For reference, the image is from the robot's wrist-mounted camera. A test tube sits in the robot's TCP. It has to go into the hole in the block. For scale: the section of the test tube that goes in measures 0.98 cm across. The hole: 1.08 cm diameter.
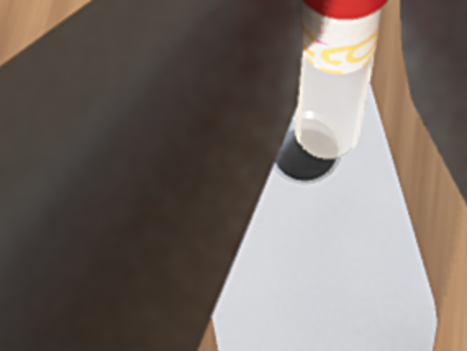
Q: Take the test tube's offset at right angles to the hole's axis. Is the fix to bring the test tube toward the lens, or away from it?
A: Away from the lens, 5 mm.

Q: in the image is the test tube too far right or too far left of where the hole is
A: too far right

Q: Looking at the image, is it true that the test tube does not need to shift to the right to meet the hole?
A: Yes

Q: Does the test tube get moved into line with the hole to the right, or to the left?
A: left

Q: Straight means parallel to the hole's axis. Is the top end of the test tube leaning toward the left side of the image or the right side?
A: Right side
